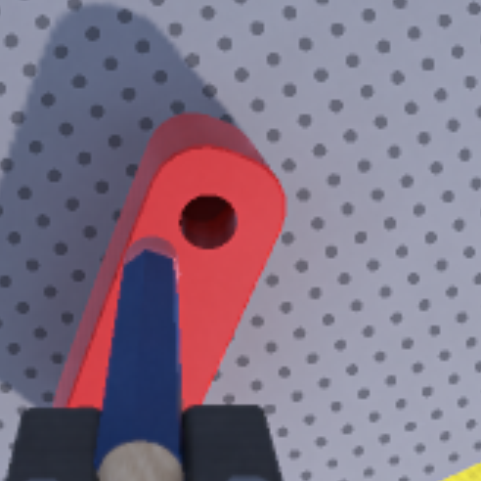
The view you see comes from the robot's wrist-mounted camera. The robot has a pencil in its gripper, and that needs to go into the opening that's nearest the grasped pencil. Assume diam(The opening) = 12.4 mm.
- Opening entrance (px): [208, 222]
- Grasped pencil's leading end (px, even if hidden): [151, 260]
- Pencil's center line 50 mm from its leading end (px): [145, 381]
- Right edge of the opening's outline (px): [237, 217]
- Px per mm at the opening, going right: 4.7
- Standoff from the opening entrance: 30.6 mm
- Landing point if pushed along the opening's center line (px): [149, 216]
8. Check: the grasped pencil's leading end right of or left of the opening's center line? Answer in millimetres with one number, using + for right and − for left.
-12.0
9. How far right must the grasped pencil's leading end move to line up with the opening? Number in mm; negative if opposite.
12.0
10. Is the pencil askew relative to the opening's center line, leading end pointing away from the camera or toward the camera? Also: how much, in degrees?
Away, 1°
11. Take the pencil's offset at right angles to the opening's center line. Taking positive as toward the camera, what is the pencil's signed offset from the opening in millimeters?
+3.4 mm
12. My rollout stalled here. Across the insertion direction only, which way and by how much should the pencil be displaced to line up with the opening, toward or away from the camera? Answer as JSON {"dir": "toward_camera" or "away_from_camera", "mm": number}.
{"dir": "away_from_camera", "mm": 3.4}
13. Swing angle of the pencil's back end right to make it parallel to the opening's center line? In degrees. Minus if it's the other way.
1
